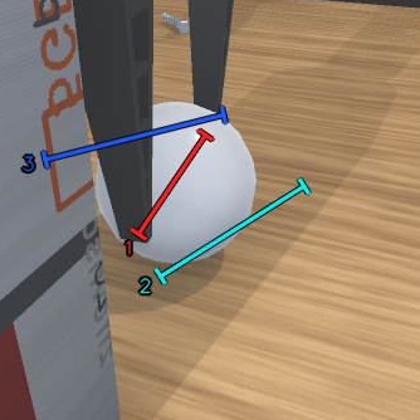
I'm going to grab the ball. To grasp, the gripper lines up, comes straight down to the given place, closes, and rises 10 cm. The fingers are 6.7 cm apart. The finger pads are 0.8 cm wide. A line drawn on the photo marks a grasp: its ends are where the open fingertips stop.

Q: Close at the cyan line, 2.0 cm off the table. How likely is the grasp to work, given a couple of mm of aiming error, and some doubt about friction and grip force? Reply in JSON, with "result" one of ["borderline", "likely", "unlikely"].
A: {"result": "unlikely"}
